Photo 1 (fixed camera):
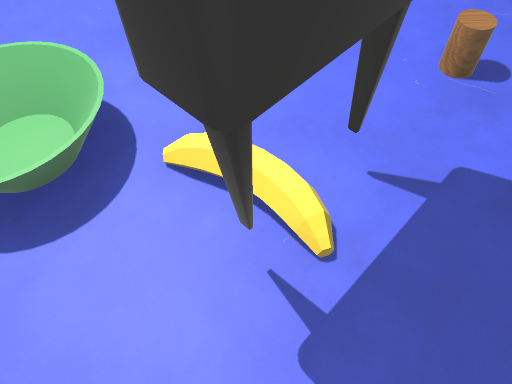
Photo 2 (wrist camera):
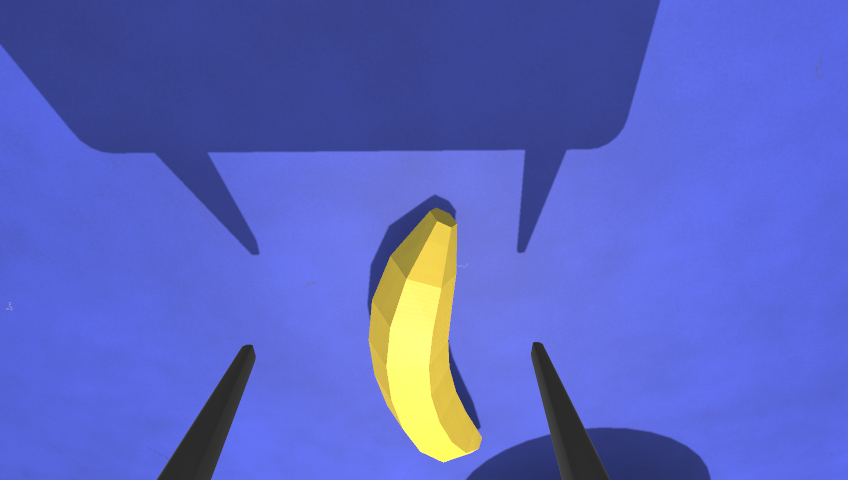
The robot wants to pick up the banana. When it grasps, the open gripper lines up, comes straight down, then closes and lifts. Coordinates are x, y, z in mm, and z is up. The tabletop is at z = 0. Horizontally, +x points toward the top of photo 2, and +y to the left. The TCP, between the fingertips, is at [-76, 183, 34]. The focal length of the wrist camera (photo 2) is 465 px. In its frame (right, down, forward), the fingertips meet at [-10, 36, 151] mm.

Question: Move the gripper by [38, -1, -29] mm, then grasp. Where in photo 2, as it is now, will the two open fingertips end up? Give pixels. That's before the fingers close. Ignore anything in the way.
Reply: [262, 203] and [533, 201]

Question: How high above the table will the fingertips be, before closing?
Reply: 5 mm

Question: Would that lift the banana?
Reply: No.

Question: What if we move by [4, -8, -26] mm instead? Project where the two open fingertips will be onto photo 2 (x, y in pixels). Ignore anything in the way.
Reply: [296, 289] and [541, 287]

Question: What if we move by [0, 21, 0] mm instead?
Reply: [188, 351] and [466, 349]

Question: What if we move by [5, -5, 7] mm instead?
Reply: [261, 356] and [554, 353]

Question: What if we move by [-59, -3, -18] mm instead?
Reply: [302, 418] and [513, 416]

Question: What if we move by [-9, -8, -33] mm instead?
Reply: [304, 304] and [533, 302]
